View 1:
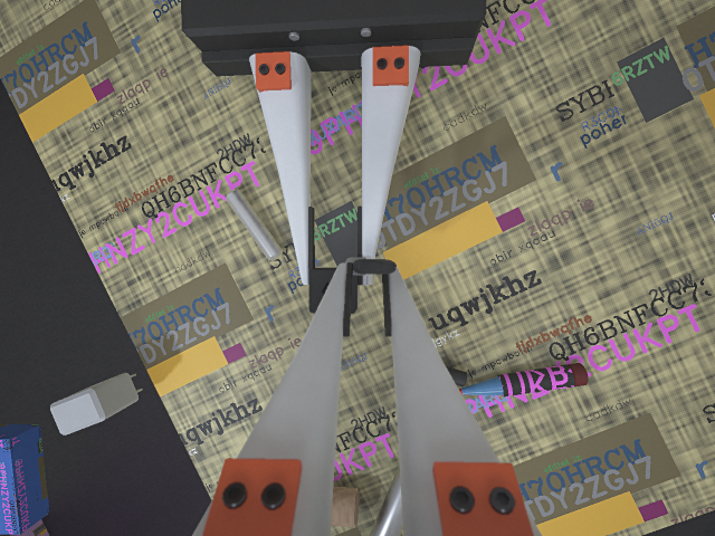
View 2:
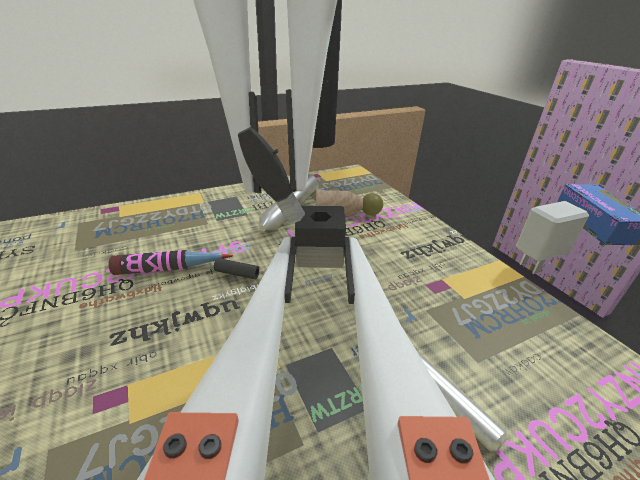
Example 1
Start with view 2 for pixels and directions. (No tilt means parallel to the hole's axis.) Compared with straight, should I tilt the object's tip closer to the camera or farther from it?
Closer to the camera.
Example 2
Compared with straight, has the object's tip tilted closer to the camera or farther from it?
Farther from the camera.
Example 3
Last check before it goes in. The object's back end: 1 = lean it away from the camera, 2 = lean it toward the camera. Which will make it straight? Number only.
1
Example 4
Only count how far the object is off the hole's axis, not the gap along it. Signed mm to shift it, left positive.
-11 mm
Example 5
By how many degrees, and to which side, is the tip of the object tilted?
26° to the right
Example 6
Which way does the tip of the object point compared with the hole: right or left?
Right
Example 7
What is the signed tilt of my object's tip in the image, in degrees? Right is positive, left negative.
26°
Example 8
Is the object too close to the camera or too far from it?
Too close
